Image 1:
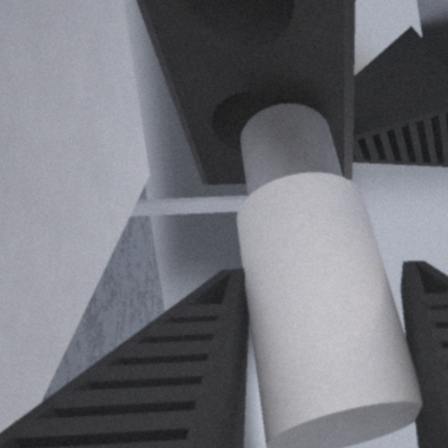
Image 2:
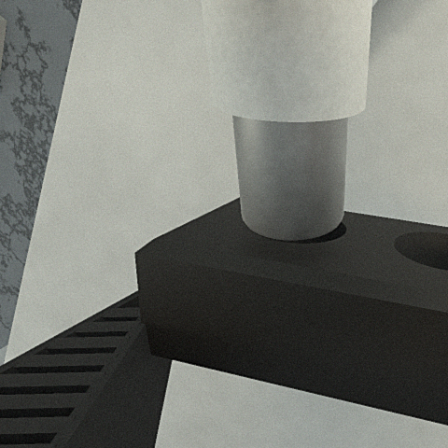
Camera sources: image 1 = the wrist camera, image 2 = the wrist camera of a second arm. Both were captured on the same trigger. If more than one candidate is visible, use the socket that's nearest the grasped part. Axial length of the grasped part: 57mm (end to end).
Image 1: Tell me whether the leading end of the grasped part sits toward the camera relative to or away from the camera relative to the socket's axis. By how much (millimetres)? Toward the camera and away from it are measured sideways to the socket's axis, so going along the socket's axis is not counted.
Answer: toward, 1.7 mm

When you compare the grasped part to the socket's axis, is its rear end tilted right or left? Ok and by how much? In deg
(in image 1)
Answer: right, 10°

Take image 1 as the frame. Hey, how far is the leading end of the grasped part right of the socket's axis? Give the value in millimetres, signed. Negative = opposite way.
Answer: 5.2

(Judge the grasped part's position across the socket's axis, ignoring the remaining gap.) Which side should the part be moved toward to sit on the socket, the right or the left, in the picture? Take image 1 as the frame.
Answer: left
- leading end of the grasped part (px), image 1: [285, 135]
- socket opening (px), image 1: [258, 126]
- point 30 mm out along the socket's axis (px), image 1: [250, 254]
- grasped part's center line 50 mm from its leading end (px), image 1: [338, 384]
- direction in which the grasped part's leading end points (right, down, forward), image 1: [-0.22, -0.81, 0.54]
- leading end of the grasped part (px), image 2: [293, 216]
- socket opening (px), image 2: [298, 225]
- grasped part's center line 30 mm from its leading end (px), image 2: [289, 23]
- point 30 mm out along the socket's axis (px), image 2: [307, 54]
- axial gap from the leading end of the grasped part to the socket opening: 3.5 mm
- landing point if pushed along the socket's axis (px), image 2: [292, 235]
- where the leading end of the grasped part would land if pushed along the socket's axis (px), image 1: [285, 122]
